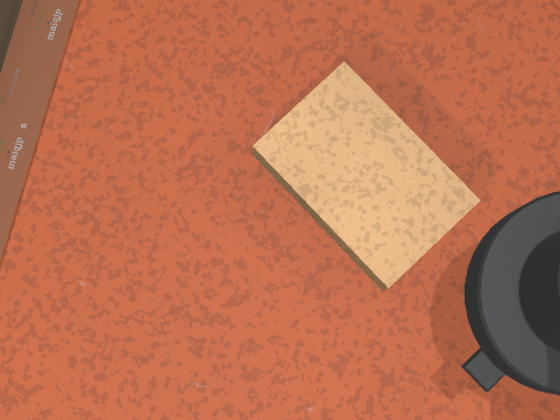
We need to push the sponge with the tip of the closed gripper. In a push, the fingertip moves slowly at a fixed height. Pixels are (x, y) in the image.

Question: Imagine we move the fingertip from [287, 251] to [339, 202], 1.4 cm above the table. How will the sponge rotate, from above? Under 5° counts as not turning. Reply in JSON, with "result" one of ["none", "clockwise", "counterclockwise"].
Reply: {"result": "none"}
